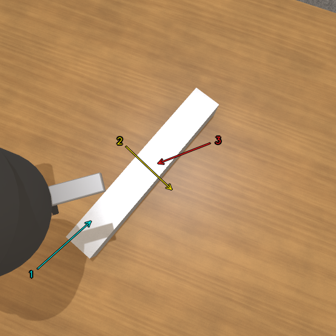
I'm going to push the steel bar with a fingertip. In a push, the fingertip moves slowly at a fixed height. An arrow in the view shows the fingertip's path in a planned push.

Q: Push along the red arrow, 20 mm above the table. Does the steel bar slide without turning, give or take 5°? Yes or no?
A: No
